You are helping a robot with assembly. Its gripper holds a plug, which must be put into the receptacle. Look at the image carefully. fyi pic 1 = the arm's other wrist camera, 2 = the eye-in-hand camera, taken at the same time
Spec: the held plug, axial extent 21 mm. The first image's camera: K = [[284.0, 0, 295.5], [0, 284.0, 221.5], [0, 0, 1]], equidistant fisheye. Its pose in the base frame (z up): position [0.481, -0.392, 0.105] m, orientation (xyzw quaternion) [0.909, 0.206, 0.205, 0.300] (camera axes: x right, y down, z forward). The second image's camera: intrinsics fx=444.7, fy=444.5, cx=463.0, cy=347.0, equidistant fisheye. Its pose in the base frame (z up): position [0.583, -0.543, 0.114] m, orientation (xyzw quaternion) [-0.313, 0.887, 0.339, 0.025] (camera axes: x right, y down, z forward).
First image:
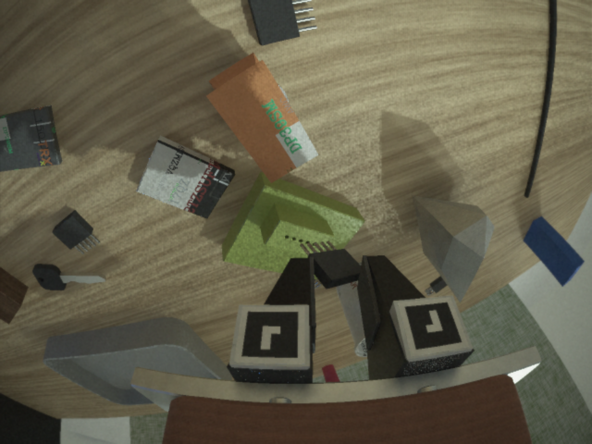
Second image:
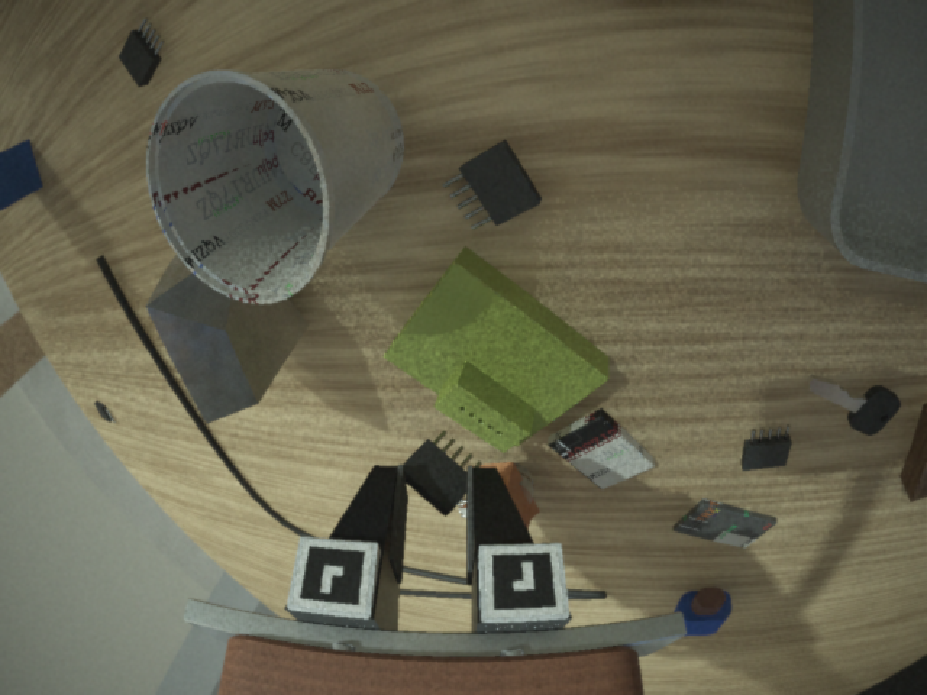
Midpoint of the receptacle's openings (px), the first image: x=300, y=240
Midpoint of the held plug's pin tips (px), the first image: x=315, y=243
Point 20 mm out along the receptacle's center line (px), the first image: x=314, y=277
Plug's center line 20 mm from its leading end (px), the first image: x=346, y=279
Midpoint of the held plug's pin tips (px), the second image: x=462, y=447
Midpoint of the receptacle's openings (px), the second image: x=481, y=421
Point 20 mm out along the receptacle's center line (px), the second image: x=464, y=472
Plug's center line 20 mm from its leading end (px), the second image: x=424, y=491
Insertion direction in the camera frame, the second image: [0.26, -0.59, 0.77]
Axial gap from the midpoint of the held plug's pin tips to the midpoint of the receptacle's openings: 7.5 mm
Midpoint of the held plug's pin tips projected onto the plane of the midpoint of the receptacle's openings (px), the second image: x=468, y=429
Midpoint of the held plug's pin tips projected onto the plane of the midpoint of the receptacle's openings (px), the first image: x=309, y=230
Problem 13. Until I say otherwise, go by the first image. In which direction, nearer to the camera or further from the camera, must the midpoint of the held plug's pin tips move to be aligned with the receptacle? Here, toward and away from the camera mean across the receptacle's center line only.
Further
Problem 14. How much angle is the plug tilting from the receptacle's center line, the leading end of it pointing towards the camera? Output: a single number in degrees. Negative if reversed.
+8
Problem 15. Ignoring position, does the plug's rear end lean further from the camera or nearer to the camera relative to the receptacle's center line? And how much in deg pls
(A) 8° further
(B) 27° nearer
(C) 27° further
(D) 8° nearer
A
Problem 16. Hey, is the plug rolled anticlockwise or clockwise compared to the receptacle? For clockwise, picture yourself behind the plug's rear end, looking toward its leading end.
Anticlockwise
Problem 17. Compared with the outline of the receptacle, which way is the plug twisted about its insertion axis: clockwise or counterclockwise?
It's twisted counterclockwise.
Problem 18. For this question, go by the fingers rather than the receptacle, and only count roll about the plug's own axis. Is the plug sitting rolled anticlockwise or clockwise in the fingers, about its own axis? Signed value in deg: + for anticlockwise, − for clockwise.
-27
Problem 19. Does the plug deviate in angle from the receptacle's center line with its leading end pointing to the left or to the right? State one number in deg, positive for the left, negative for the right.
+15
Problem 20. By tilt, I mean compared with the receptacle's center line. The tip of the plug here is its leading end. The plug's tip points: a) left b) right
a
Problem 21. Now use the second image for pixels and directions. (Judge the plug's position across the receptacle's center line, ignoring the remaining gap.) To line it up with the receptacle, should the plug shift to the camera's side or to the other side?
the camera's side
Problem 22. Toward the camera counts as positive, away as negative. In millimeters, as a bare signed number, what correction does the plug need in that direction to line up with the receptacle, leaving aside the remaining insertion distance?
5.5
